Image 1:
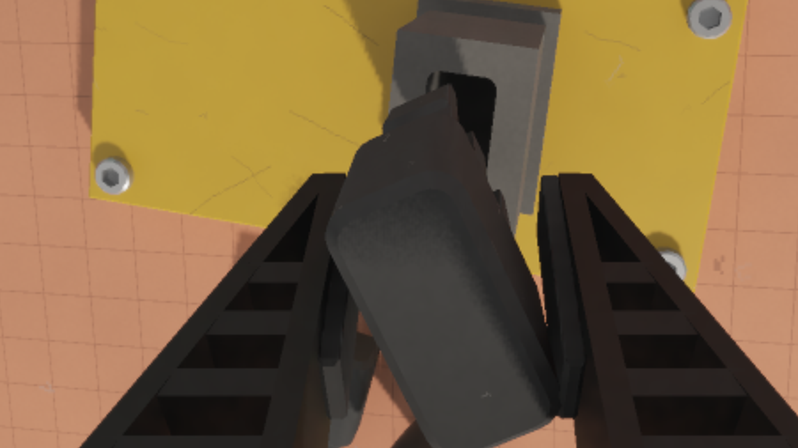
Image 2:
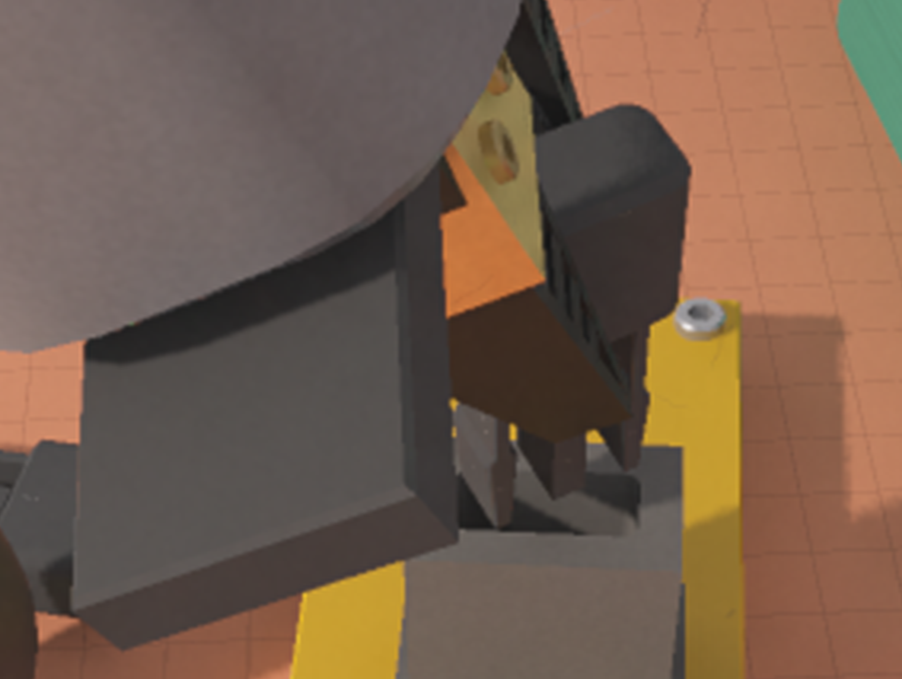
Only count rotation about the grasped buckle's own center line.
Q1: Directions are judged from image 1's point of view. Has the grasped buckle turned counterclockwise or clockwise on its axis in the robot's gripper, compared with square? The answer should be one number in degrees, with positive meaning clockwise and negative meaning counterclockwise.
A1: -24
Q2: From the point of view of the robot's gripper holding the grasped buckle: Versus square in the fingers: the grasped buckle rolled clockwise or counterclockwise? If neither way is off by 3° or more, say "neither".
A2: Counterclockwise
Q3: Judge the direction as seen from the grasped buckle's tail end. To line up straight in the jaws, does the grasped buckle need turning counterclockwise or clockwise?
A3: Clockwise
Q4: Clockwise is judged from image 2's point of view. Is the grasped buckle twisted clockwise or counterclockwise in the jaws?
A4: Counterclockwise
